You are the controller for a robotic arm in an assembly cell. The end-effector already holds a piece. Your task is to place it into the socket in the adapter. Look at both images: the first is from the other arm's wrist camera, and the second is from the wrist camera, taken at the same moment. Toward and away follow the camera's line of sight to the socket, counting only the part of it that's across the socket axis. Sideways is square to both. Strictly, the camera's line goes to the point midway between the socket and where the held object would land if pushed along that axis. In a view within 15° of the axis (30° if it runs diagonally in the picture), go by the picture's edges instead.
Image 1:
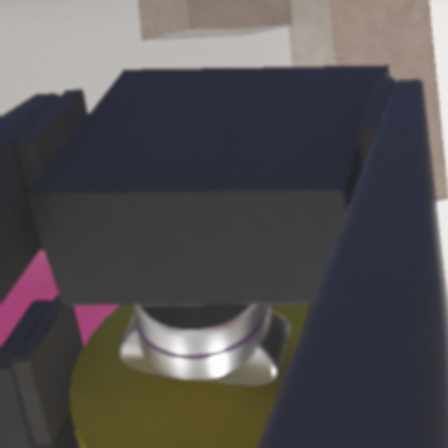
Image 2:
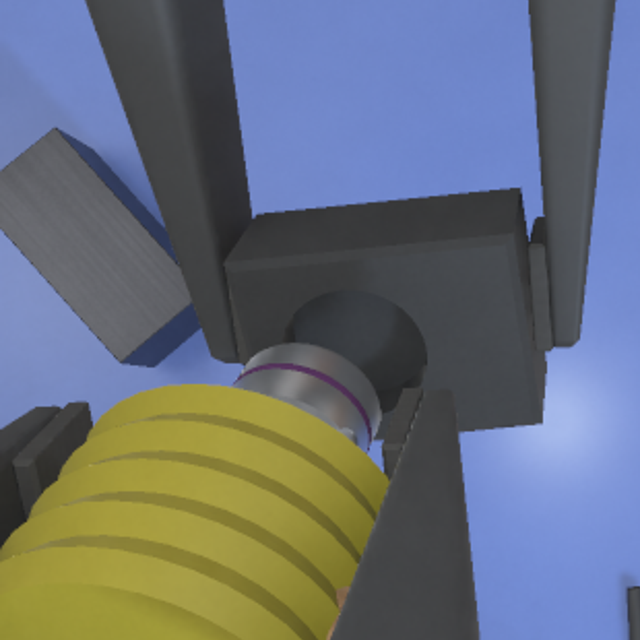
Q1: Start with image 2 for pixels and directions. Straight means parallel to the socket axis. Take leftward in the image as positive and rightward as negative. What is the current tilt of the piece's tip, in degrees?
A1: -5°
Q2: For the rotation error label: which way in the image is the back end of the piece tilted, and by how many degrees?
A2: Left, 5°
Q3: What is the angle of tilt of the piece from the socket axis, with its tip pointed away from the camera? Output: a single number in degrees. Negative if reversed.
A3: -13
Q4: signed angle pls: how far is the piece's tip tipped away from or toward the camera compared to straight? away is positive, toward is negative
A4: -13°
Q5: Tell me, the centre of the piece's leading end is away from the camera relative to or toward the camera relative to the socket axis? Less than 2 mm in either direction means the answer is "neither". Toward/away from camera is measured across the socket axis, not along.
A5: away
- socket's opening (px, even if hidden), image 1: [215, 235]
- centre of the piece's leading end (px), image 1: [201, 279]
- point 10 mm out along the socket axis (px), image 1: [229, 294]
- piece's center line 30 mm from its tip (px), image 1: [212, 409]
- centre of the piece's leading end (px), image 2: [313, 397]
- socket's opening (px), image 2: [354, 355]
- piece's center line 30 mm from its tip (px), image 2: [207, 587]
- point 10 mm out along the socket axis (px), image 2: [339, 394]
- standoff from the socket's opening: 8 mm
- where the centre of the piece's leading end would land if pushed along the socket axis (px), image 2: [326, 364]
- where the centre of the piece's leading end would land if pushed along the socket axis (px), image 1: [189, 230]
